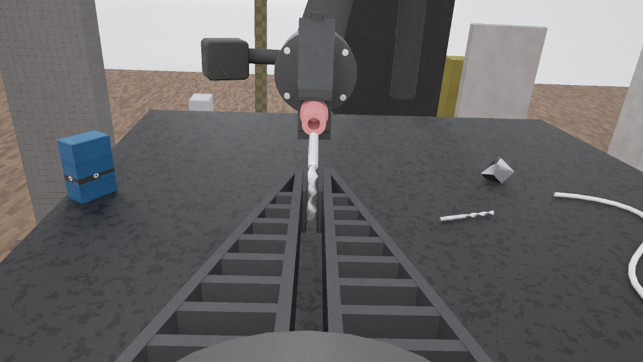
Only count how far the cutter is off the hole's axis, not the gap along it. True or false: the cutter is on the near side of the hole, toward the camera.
False

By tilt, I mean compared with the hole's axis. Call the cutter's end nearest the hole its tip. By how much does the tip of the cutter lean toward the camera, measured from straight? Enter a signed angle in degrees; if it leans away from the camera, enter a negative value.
12°
